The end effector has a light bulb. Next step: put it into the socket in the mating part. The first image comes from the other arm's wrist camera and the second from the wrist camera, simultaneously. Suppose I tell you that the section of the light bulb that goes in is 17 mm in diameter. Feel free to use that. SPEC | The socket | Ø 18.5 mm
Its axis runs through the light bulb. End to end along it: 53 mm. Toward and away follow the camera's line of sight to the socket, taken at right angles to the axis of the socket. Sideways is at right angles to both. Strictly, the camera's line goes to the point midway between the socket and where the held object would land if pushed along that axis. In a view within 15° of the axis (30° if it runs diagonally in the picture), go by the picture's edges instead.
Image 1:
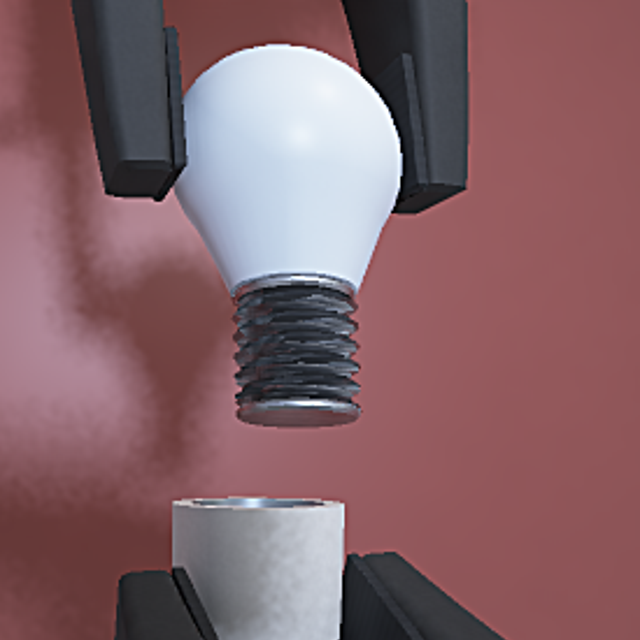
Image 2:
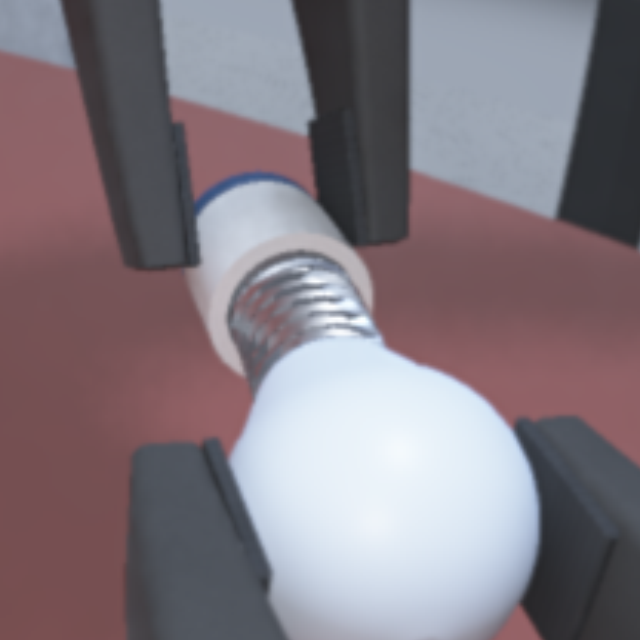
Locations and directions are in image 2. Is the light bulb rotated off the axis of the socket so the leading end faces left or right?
Right
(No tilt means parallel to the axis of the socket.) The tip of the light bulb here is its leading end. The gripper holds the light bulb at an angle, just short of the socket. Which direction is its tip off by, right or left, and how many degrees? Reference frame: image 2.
Right, 5 degrees
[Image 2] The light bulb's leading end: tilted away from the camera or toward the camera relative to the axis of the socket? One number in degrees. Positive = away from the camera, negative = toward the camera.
-4
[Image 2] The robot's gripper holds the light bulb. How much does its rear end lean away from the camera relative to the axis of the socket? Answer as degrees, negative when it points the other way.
4
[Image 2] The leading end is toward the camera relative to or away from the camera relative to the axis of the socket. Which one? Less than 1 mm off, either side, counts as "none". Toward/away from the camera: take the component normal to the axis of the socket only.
Toward
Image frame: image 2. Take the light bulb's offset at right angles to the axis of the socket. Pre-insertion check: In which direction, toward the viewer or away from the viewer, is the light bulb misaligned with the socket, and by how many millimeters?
Toward the viewer, 7.1 mm
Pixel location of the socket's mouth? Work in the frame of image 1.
(258, 502)
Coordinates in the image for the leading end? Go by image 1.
(298, 419)
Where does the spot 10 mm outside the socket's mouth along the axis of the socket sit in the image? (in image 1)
(258, 428)
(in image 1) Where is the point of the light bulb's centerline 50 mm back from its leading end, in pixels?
(276, 81)
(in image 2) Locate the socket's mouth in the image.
(292, 311)
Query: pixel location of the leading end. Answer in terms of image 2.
(294, 311)
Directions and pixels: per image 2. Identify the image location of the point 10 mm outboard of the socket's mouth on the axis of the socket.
(313, 348)
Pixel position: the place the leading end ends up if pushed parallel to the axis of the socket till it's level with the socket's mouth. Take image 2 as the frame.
(271, 271)
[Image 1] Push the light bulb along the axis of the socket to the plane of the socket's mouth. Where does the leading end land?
(298, 505)
